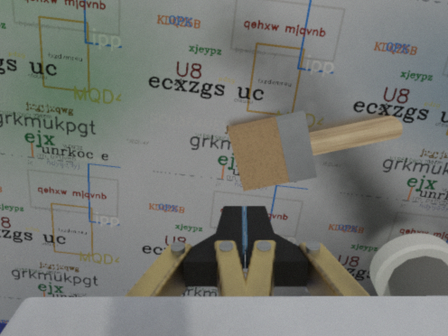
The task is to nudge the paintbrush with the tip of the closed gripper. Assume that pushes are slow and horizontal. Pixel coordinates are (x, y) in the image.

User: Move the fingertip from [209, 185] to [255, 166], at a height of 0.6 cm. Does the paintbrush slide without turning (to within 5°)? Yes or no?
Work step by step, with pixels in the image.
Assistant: In the image, it goes mostly right.
The center of mass is at [297, 146].
The push's line passes through the center of mass.
Pushing right, through the center of mass, slides it with almost no turn.
Answer: Yes
